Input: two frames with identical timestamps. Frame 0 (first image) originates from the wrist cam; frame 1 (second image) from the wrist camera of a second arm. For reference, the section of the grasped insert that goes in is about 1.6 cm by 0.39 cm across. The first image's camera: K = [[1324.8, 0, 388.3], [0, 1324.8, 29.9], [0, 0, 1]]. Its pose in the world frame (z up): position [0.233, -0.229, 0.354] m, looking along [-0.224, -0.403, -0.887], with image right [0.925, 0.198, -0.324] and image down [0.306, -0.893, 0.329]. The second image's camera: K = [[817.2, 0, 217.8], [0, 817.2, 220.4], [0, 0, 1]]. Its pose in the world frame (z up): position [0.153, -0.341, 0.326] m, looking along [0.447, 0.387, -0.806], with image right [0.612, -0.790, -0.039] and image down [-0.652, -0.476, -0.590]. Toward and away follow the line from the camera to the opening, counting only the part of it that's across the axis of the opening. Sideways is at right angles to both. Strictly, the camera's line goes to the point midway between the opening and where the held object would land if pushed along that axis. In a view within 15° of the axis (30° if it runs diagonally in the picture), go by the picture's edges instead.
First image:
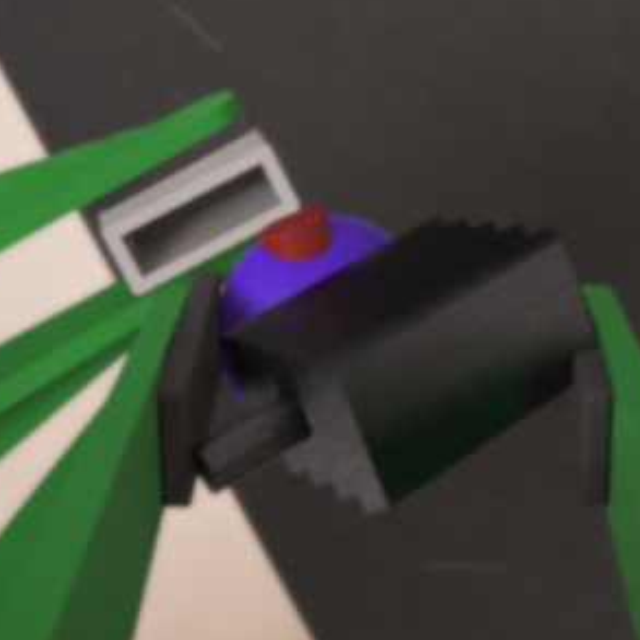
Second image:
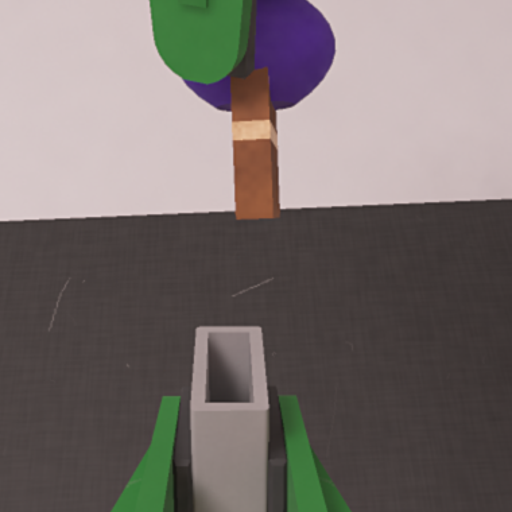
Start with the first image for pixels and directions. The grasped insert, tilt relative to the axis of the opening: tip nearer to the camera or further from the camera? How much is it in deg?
Further, 3 degrees
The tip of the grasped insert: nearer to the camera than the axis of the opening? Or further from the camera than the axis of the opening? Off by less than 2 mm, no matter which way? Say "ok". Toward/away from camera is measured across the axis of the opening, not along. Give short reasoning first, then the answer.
The first image: tip at (237, 298), opening at (202, 219)
The second image: tip at (259, 218), opening at (229, 364)
Let g be the gap along the axis, d the offset away from the first image's camera, and s the offset to the right in the first image
s ≈ 0.3 mm
In the first image it looks 8.4 mm out along the axis: 0.27 g + 0.96 d = 8.4
In the second image it looks 16.3 mm out along the axis: 0.88 g - 0.04 d + 0.48 s = 16.3
Solving: g = 18.5 mm, d = 3.5 mm
Answer: Further
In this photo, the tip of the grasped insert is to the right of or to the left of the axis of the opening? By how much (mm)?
Right, 0.3 mm
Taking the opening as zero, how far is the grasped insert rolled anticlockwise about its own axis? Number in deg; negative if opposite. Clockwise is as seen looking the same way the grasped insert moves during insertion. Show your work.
Across its tip, its midline runs from (230, 280) to (244, 315)
Matched to the opening, that would run from (228, 281) to (245, 314)
So it's rolled about 6° clockwise
Answer: -6
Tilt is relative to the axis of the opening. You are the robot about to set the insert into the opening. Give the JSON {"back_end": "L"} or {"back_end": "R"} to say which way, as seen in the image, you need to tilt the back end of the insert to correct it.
{"back_end": "L"}
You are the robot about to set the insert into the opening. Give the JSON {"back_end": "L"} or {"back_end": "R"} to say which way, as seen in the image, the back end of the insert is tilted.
{"back_end": "R"}
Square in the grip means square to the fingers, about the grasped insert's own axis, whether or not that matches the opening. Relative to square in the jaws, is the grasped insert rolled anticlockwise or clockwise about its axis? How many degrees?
Anticlockwise, 23 degrees
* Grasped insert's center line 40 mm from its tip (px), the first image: (452, 360)
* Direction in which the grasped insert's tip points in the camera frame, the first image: [-0.49, 0.06, 0.87]
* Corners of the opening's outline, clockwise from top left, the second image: (208, 332), (249, 331), (254, 402), (204, 403)
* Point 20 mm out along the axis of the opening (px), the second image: (227, 206)
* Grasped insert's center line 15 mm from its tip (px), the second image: (254, 86)
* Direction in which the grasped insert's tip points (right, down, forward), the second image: [0.04, 1.00, 0.00]
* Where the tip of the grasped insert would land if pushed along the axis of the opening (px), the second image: (259, 364)
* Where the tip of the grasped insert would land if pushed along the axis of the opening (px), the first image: (216, 247)
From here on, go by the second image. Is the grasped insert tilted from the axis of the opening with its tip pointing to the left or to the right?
Right
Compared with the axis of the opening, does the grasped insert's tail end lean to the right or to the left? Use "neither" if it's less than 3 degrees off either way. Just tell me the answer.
neither
